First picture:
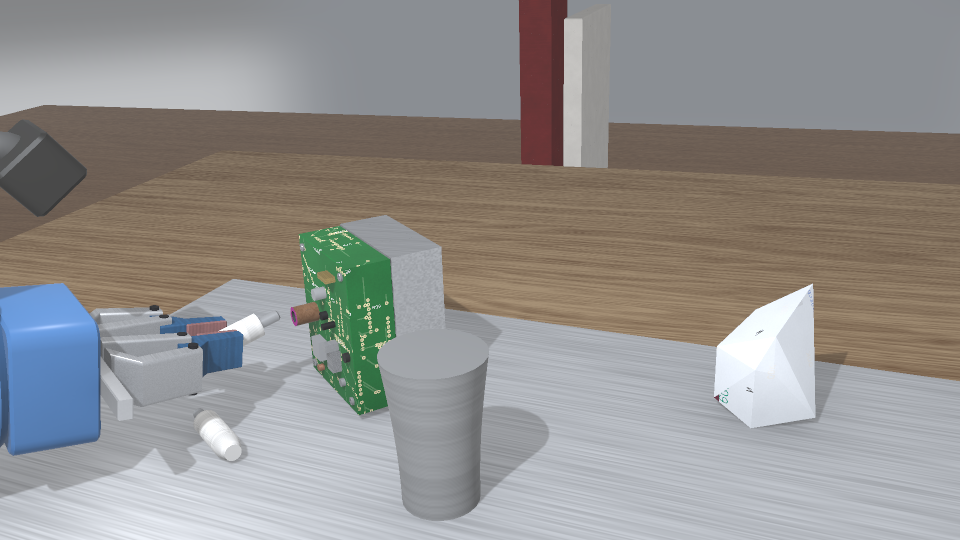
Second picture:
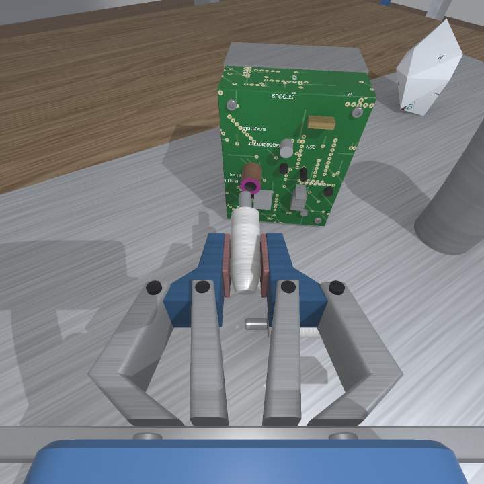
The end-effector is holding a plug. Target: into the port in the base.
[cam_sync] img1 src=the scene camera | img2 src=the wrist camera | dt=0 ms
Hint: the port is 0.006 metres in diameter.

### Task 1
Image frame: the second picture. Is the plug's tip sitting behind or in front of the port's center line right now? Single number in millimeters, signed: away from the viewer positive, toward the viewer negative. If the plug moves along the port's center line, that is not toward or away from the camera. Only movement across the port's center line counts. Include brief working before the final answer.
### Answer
The second picture: tip at [245, 193], port at [250, 186]
The first picture: tip at [278, 314], port at [293, 316]
Let g be the gap along the axis, d the offset away from the second picture's camera, and s the offset to the right in the second picture
s ≈ -1.9 mm
In the second picture it looks 3.1 mm out along the axis: 0.67 g + 0.75 d + 0.01 s = 3.1
In the first picture it looks 7.1 mm out along the axis: 0.96 g + 0.13 d - 0.23 s = 7.1
Solving: g = 7.3 mm, d = -2.3 mm
Answer: -2.3

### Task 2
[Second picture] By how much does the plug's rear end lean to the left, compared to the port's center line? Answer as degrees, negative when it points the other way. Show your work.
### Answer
Tip at [245, 193]
30 mm back along its center line: [245, 254]
If it were straight, that would be at [238, 246]
The difference has a component of 8.3 px to the right
At about 2.52 px/mm, that's 8.3 / 2.52 = 3.3 mm
Its rear end leans asin(3.3 / 30) = 6° that way, so its tip points to the left
Answer: -6

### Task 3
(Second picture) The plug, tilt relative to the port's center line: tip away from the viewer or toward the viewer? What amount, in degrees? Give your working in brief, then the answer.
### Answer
If it were straight, the plug would be seen about 43° from end-on
It's seen about 55° from end-on
Its rear end leans 55 - 43 = 12° away from the viewer, so its tip points toward the viewer
Answer: 12° toward

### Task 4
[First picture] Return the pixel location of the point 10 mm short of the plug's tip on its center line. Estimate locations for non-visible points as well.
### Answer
[260, 323]

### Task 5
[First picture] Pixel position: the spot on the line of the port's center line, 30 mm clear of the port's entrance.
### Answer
[235, 331]

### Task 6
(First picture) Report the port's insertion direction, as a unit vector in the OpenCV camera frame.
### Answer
[0.86, -0.21, 0.47]

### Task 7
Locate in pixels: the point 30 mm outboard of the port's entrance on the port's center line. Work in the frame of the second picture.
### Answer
[244, 236]

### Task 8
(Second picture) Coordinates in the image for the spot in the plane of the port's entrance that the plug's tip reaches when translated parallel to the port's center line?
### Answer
[246, 182]

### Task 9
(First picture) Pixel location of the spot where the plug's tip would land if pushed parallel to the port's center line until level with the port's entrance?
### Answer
[292, 311]
